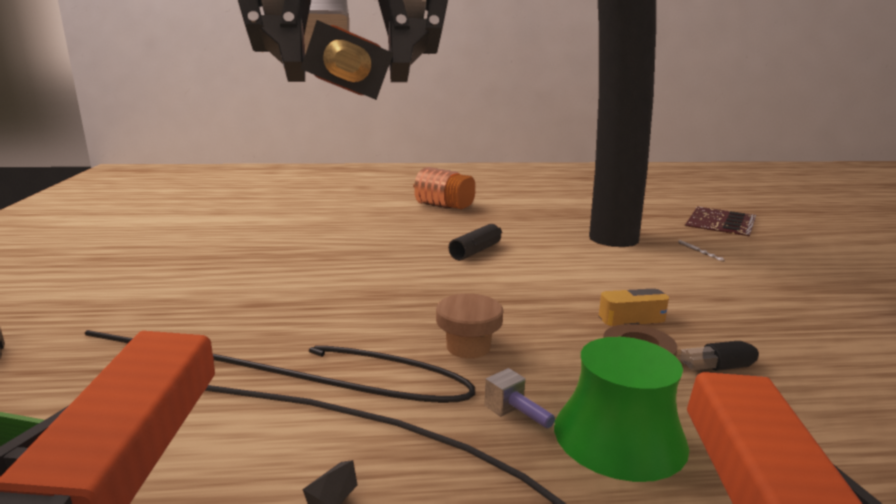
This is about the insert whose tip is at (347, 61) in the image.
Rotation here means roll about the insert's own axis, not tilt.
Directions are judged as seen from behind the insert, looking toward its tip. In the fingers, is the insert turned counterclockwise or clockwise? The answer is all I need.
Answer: Counterclockwise

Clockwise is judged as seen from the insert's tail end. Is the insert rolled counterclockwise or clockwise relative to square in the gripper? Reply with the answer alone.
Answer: Counterclockwise
